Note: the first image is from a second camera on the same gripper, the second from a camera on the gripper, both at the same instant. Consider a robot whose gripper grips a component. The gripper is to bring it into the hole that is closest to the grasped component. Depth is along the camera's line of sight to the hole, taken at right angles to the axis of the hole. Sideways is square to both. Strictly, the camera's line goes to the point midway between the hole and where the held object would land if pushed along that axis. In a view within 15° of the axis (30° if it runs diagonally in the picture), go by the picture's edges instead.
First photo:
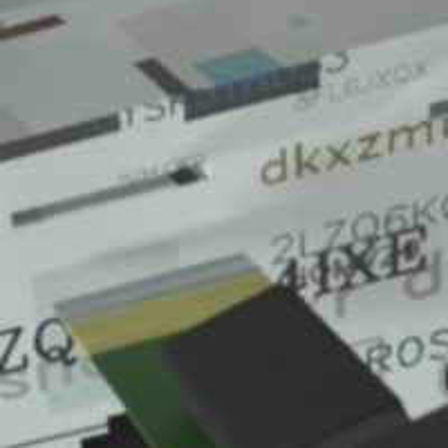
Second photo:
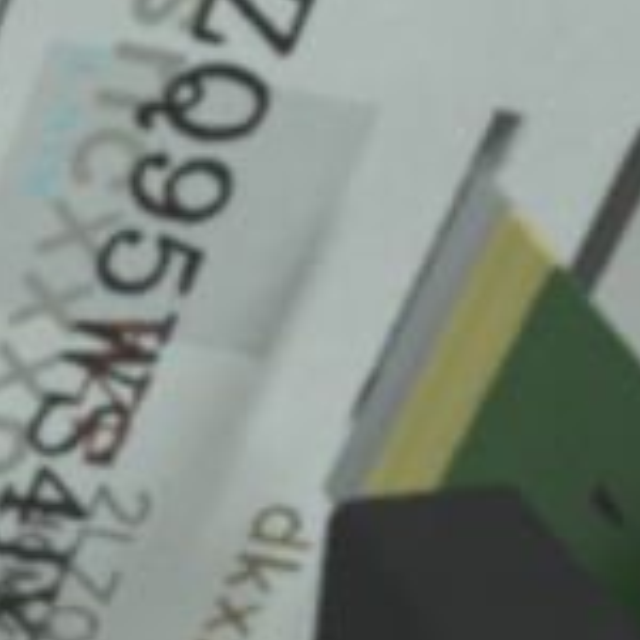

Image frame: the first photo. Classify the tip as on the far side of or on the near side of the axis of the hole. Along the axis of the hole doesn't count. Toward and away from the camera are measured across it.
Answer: far side

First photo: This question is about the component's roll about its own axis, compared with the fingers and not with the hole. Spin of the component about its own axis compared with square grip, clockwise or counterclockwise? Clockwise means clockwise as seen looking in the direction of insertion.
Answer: clockwise
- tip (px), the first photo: (146, 280)
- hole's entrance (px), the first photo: (109, 196)
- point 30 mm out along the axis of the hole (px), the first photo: (231, 337)
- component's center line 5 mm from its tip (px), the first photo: (167, 304)
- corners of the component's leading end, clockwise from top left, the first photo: (52, 303), (241, 251), (241, 258), (53, 309)
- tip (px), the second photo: (403, 338)
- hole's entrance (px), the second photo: (432, 279)
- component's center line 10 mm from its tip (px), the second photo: (469, 434)
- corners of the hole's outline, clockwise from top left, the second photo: (498, 112), (525, 117), (371, 436), (345, 431)
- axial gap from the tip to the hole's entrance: 9.3 mm
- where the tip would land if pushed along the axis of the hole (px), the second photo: (342, 261)
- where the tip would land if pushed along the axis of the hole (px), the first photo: (113, 240)
